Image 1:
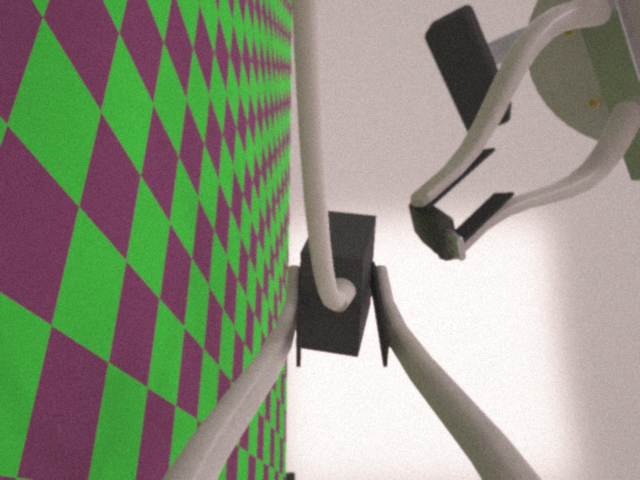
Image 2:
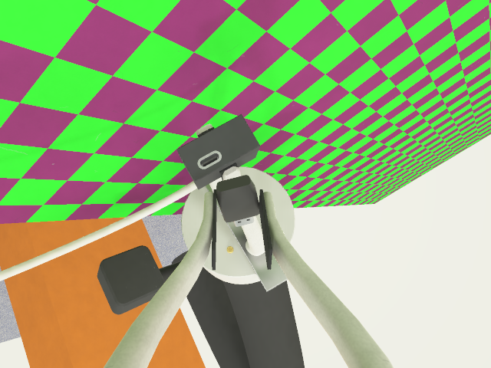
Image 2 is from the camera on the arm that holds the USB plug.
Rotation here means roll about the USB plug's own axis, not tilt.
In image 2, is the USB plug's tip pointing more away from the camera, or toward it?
Away
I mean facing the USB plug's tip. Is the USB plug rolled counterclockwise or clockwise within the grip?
Clockwise
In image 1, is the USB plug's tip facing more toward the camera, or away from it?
Toward
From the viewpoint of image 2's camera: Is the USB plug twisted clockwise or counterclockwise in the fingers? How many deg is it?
Counterclockwise, 10°
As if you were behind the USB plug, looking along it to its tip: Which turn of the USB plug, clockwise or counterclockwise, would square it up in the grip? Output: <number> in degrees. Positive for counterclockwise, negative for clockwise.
-10
